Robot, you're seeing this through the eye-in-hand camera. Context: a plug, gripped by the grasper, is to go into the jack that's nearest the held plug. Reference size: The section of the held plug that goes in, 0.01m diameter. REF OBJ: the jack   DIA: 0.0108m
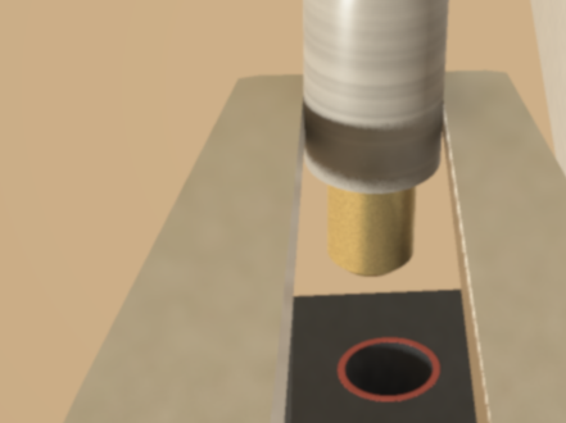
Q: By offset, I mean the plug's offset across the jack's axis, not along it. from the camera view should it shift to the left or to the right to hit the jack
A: to the right
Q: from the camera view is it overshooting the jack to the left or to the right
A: to the left
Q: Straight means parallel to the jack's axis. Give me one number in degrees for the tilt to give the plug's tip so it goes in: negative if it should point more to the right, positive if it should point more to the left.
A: -2°
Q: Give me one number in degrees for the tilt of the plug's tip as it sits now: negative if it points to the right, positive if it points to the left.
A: +2°
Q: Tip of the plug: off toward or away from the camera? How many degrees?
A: Away, 4°
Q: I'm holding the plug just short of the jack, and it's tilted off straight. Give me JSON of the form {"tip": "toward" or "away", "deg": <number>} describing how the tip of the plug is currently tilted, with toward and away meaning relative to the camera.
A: {"tip": "away", "deg": 4}
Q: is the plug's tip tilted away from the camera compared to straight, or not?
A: yes
